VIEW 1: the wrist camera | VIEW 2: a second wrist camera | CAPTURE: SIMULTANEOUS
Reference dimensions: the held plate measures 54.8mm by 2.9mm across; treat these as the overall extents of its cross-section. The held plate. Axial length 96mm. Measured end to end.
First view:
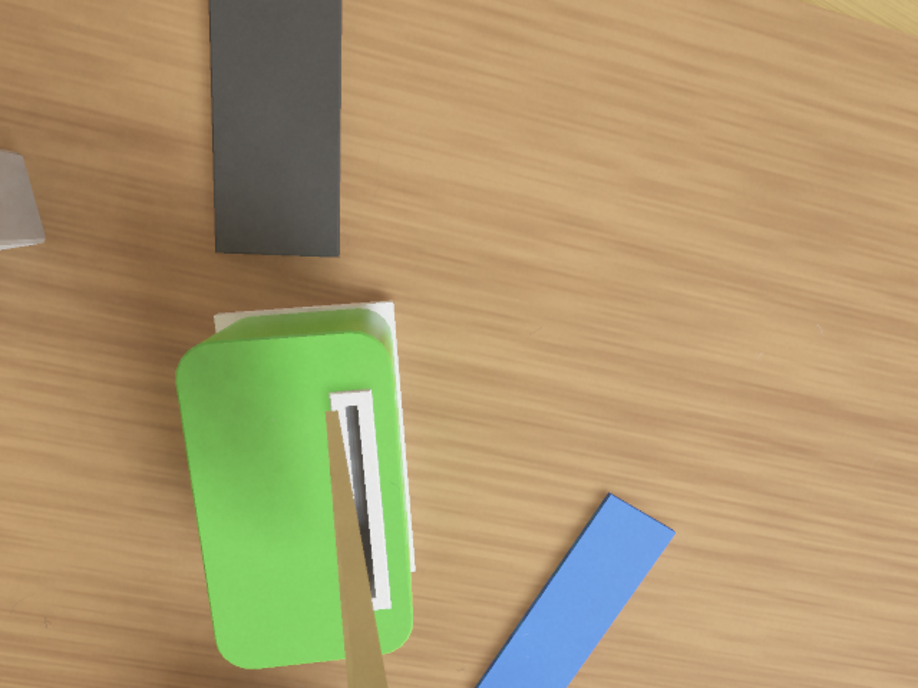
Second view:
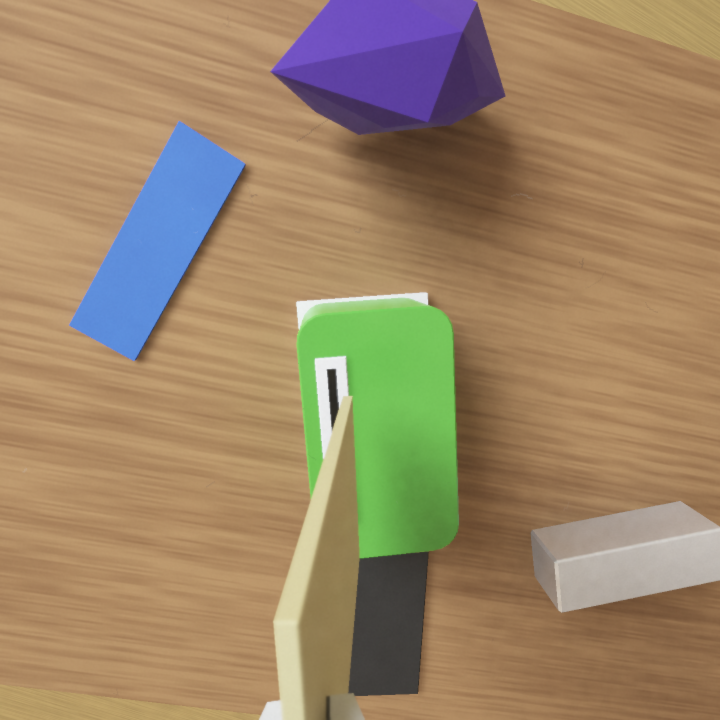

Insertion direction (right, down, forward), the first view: [-0.08, -0.19, 0.98]
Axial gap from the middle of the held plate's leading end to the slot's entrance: 0.0189 m
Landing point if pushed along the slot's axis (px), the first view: (346, 490)
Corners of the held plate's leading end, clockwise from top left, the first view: (325, 411), (337, 409), (354, 625), (342, 627)
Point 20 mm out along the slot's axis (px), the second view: (339, 467)
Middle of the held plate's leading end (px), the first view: (340, 522)
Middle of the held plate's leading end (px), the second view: (351, 478)
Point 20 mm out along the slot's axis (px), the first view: (356, 541)
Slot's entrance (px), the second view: (337, 444)
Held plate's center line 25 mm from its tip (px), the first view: (346, 576)
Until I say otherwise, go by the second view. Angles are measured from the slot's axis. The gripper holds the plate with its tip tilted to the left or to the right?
The tip is tilted to the right.
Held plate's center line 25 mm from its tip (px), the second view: (345, 519)
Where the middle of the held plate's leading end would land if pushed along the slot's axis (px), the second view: (348, 455)
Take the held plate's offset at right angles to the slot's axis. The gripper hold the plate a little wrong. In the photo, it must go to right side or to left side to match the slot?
Left side
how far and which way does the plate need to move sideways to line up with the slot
3.3 mm left
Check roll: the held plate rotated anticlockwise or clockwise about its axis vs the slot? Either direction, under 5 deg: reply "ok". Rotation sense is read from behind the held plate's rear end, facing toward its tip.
ok
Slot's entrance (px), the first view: (361, 505)
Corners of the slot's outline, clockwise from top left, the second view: (326, 369), (336, 368), (347, 515), (338, 516)
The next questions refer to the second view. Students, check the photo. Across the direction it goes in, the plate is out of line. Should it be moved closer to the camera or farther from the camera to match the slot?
Closer
